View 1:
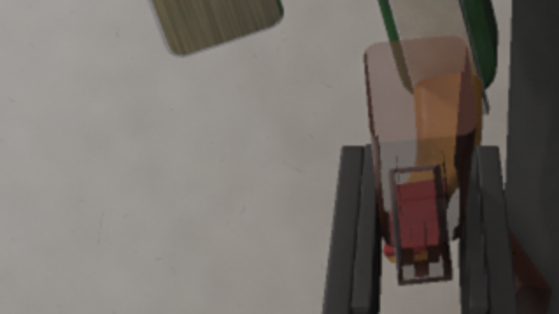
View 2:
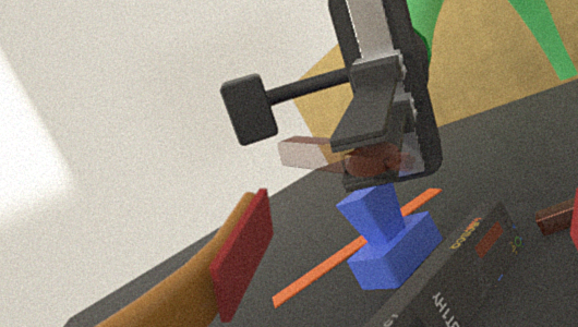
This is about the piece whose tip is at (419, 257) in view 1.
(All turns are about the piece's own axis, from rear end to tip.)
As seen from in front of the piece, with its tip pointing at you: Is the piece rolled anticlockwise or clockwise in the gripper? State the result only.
clockwise
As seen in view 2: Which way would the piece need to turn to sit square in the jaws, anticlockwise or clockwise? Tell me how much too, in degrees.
6° anticlockwise
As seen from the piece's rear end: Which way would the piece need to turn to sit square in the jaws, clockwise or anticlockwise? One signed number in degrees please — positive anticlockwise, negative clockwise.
-6
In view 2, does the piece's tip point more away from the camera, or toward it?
toward
